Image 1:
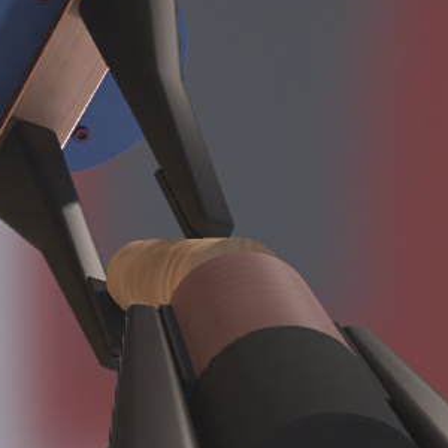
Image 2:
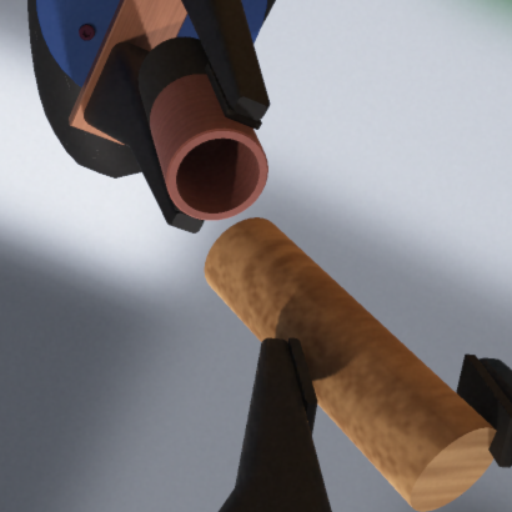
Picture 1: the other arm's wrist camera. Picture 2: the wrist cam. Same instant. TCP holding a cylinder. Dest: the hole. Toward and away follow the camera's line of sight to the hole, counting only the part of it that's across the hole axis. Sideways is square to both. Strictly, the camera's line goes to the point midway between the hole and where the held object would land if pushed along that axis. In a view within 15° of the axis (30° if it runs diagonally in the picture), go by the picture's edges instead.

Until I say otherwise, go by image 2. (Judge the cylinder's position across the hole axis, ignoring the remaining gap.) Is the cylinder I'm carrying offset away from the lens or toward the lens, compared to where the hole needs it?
It's offset away from the lens.

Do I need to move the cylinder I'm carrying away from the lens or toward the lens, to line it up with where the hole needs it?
I need to move it toward the lens.

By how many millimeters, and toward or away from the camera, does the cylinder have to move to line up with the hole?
5 mm toward the camera.

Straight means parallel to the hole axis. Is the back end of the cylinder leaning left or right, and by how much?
Right, 18°

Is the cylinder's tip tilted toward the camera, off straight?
Yes.

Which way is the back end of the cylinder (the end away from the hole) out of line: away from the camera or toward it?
Away from the camera
